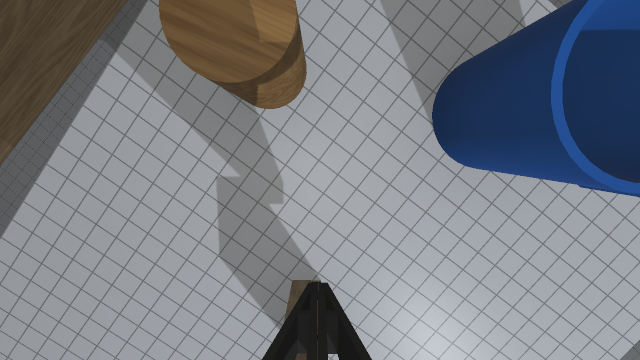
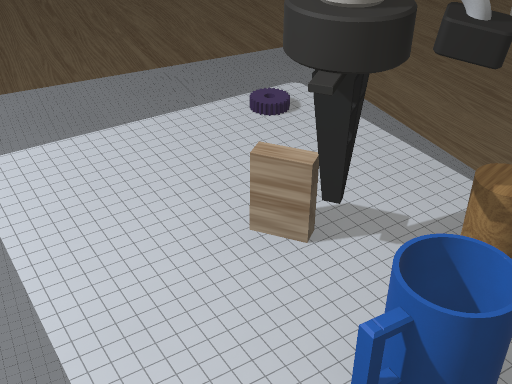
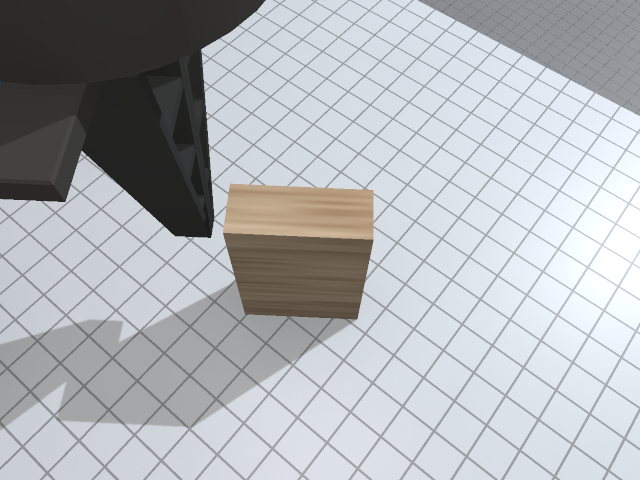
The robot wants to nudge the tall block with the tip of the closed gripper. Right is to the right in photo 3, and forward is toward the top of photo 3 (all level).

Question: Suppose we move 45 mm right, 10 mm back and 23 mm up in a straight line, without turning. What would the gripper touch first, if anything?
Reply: The tall block
